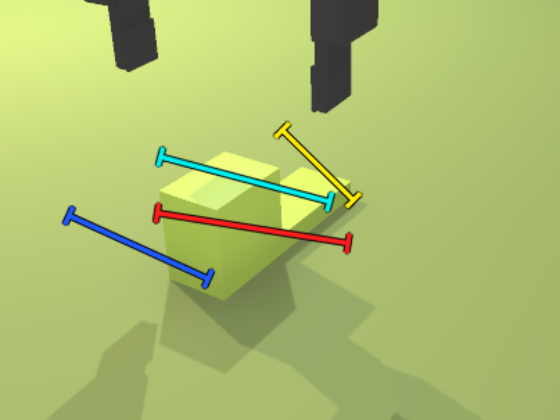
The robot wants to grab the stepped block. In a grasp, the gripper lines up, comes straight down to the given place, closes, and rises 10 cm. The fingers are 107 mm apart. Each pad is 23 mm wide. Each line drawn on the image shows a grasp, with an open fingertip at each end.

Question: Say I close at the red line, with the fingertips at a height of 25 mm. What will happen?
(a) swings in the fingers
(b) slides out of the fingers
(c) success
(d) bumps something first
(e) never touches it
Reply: c
